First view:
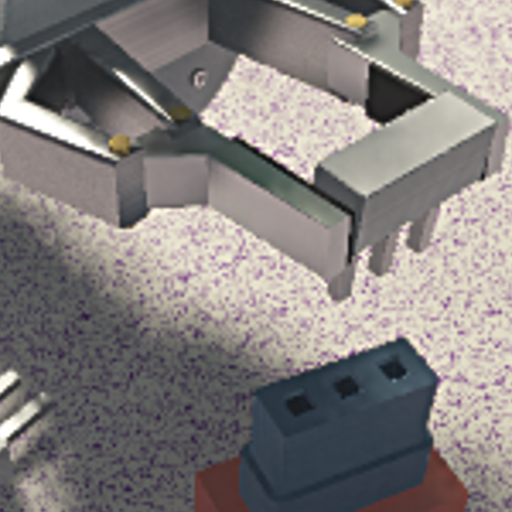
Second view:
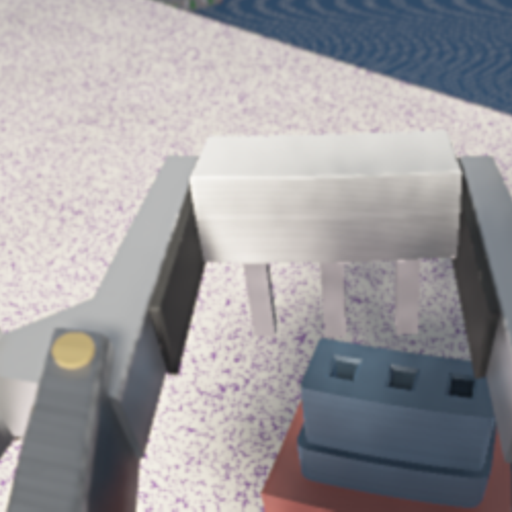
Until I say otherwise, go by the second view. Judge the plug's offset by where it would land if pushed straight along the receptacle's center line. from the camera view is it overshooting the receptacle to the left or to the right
to the left

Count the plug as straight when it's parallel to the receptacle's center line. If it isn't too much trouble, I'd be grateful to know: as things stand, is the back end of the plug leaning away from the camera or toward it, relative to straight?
Away

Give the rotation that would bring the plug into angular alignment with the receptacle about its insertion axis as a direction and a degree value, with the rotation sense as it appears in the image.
clockwise 15 deg

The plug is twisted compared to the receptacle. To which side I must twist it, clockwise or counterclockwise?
Clockwise

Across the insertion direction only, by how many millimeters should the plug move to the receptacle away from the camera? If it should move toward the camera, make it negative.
+7 mm
